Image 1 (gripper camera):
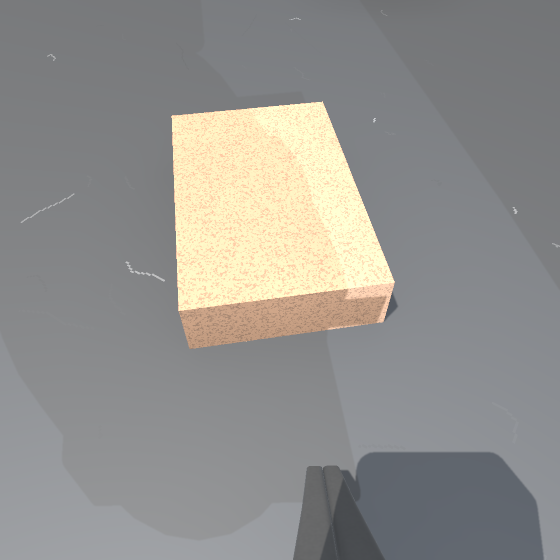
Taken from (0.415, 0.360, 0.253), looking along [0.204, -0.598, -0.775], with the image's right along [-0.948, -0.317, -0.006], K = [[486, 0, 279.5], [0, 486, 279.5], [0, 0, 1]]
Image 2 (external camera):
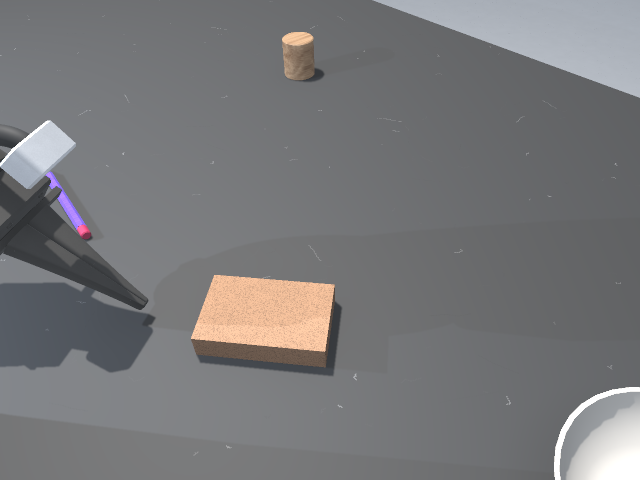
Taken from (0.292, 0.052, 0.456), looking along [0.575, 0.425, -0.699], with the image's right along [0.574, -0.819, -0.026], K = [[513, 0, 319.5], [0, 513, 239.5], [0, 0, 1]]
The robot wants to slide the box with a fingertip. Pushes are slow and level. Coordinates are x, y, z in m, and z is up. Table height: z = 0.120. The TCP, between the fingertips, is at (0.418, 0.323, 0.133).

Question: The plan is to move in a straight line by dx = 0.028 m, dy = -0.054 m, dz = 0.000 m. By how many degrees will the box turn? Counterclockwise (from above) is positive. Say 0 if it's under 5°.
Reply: 0

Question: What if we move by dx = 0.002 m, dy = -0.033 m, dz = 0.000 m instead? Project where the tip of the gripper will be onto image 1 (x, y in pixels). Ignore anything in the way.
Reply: (344, 364)

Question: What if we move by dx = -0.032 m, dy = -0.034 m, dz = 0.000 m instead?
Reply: (471, 397)

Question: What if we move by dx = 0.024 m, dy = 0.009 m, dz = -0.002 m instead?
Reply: (214, 489)
